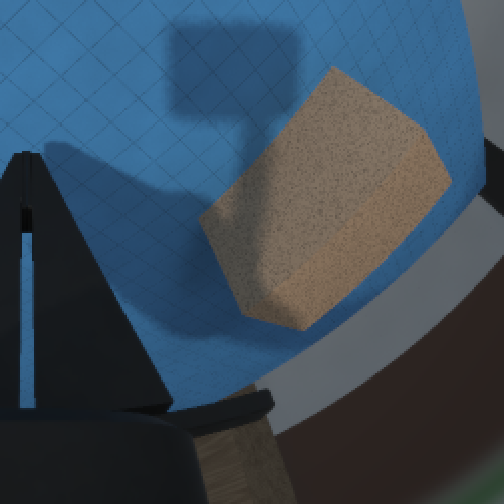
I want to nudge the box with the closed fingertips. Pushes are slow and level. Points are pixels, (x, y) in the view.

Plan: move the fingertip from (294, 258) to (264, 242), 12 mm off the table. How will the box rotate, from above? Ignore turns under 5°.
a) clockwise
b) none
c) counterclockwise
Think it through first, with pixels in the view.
In the view, it goes mostly left.
The center of mass is at (327, 206). Projected to the push's height, it's at (305, 180).
The push's line passes below the center of mass.
Pushing left, below the center of mass, turns it clockwise.
Answer: a
